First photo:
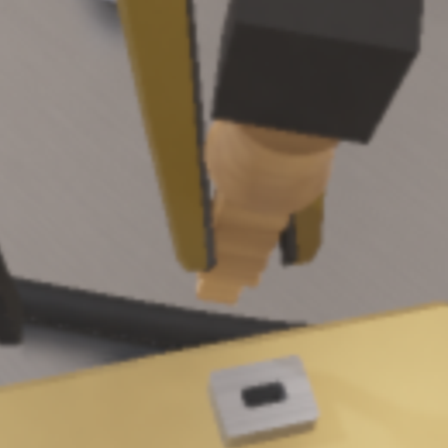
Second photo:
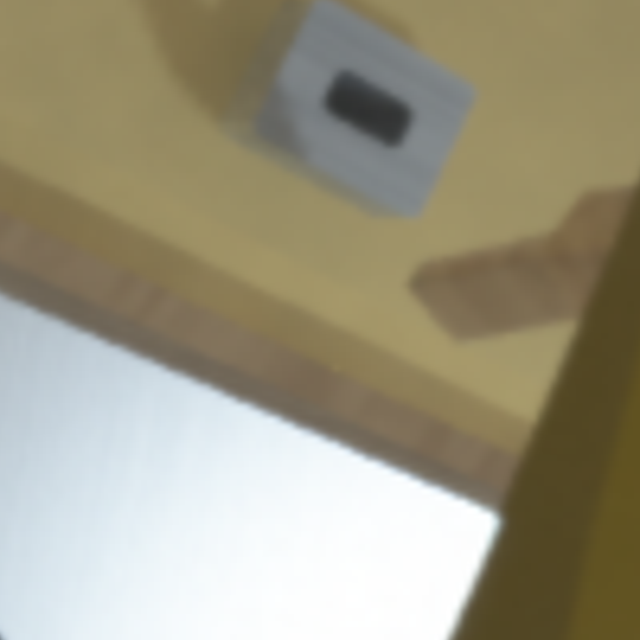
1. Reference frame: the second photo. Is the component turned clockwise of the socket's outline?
Yes.
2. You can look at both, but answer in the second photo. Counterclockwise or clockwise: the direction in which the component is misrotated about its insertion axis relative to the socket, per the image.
clockwise
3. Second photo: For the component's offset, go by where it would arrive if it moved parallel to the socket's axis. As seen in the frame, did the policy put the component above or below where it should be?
Below
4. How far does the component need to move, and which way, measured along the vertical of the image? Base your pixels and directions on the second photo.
11.3 mm toward the top
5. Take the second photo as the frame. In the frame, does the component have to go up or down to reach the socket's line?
It has to go up in the frame.
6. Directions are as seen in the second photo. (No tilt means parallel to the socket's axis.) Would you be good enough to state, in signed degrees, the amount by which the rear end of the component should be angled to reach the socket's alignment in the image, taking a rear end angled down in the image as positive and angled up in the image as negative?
+11°
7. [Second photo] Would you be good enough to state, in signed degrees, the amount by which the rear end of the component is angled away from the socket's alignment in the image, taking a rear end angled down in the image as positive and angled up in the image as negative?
-11°
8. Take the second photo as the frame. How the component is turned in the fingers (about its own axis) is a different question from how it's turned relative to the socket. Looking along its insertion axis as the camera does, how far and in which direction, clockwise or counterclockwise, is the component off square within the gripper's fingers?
It's 14° clockwise off square in the fingers.
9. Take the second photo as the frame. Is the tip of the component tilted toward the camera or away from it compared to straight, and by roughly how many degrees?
Toward the camera, 8°
